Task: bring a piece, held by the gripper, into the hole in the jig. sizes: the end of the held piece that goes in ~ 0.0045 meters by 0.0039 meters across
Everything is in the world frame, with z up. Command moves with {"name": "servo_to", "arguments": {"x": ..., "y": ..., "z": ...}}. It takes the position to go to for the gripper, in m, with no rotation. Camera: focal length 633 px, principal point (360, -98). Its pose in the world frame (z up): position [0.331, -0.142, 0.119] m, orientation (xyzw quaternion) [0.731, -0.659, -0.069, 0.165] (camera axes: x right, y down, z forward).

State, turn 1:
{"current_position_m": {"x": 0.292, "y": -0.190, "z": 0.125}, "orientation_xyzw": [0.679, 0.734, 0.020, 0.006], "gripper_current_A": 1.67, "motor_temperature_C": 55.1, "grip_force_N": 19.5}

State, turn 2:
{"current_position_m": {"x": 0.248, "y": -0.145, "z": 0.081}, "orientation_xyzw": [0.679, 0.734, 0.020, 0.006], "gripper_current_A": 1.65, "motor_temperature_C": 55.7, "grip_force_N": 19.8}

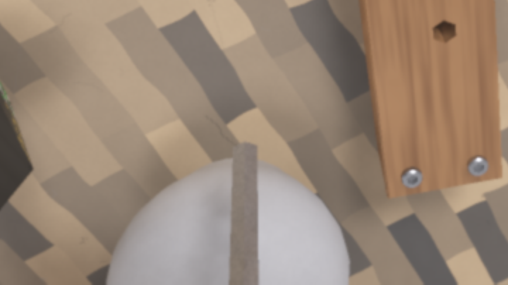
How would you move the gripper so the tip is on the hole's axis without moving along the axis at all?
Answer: {"name": "servo_to", "arguments": {"x": 0.261, "y": -0.181, "z": 0.081}}

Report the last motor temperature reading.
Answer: 55.7 C
